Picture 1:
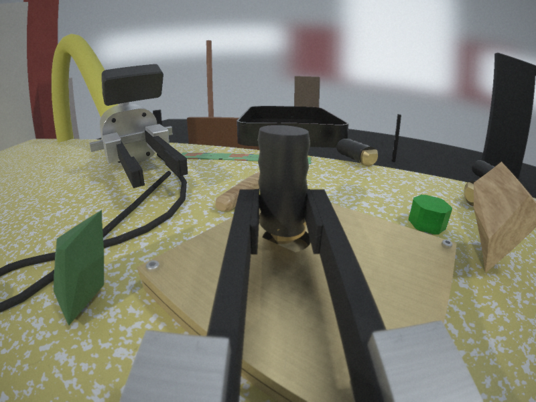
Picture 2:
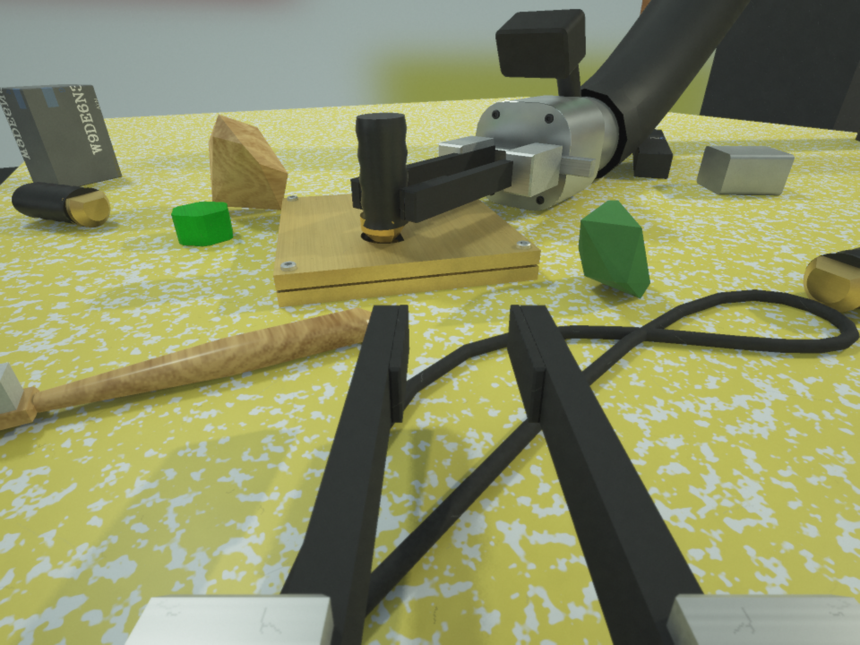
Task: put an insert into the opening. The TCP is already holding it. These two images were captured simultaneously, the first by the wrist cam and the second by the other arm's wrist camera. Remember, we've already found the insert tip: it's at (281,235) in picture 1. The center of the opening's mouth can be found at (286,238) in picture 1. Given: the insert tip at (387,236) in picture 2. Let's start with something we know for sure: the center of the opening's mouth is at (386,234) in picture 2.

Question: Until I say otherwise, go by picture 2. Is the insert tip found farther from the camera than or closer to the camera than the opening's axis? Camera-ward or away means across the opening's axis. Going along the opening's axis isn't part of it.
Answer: Closer
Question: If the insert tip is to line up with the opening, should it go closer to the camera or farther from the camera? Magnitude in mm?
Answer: 3.2 mm farther
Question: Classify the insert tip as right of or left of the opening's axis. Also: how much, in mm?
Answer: 0.4 mm right
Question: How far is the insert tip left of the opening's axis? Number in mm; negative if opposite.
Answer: -0.4
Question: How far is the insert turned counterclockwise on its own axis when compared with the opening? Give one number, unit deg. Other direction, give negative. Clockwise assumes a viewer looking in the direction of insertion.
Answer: -28
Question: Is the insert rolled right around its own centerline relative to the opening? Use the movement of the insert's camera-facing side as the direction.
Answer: No
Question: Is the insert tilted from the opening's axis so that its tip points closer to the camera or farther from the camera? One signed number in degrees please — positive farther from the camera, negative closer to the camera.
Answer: 0
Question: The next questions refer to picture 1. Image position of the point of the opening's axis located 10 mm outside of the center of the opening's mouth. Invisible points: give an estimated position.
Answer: (287,219)
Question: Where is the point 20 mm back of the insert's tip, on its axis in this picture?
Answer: (282,196)
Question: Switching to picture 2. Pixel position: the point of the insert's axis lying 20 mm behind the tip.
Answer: (384,191)
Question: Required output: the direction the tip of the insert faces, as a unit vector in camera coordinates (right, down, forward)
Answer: [0.00, 0.87, 0.50]
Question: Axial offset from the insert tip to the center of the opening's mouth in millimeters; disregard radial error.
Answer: 0.1 mm
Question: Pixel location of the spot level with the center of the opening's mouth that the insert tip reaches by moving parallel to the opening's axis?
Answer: (387,237)
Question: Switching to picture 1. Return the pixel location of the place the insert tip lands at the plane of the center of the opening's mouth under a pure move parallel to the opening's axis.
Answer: (281,235)
